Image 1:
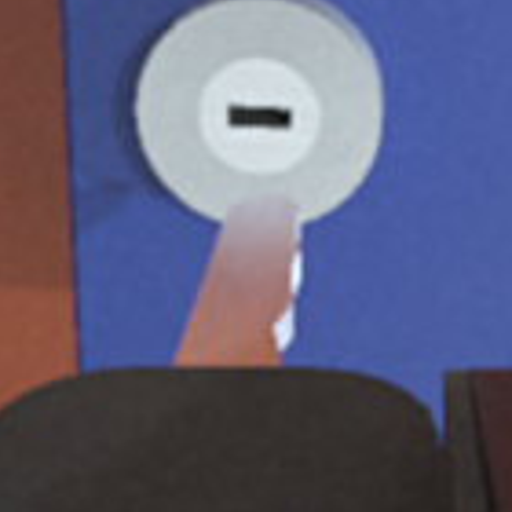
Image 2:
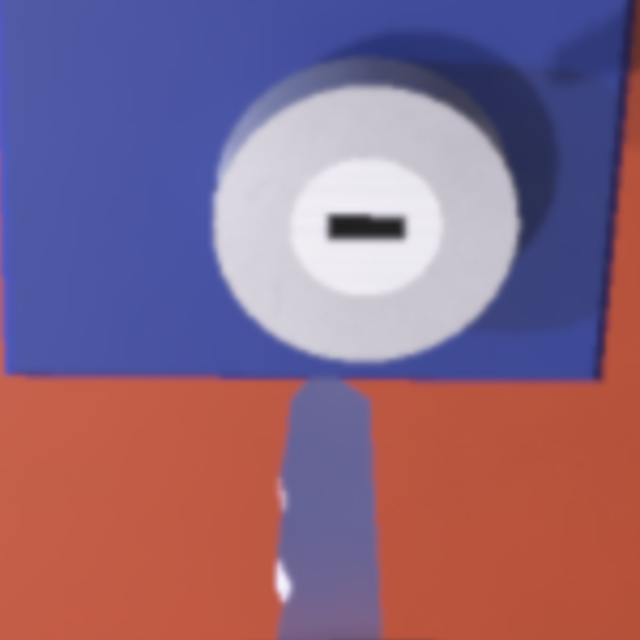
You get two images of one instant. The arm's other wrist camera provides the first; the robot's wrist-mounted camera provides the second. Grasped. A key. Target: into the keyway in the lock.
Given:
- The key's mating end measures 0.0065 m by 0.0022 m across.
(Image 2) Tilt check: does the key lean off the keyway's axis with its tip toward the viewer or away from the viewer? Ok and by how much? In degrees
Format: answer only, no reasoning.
2° toward
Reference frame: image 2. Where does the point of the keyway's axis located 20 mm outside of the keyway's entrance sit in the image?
x=376, y=344
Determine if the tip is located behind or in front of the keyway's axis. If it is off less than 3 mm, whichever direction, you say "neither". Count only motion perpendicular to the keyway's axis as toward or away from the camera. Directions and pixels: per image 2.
neither
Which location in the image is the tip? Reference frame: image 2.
x=323, y=390
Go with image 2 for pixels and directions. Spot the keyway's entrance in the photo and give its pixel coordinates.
x=366, y=227
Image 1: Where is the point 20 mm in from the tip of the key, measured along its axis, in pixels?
x=246, y=313
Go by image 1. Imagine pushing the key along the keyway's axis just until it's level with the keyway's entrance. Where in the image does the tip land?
x=298, y=111
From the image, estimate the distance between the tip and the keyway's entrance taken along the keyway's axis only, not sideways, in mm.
25.3
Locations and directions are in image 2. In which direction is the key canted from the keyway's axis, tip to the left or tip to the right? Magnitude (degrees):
1° right
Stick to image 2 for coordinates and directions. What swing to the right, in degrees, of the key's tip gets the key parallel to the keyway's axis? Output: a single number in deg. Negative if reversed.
-1
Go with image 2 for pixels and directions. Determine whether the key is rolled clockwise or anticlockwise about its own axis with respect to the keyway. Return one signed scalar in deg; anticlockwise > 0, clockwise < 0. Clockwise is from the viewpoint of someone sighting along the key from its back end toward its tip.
2
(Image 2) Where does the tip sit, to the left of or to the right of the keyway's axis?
Left
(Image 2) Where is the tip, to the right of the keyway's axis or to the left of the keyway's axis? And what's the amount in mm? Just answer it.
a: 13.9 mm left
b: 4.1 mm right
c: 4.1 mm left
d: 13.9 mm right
c
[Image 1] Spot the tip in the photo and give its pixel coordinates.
x=273, y=206
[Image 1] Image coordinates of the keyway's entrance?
x=259, y=117
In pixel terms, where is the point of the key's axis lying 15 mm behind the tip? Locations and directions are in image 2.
x=325, y=513
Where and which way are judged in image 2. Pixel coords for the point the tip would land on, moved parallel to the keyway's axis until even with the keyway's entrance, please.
x=317, y=236
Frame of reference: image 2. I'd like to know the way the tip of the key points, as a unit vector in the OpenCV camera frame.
[-0.03, -0.41, 0.91]
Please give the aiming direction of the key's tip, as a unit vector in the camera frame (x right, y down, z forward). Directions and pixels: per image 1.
[-0.01, -0.31, 0.95]
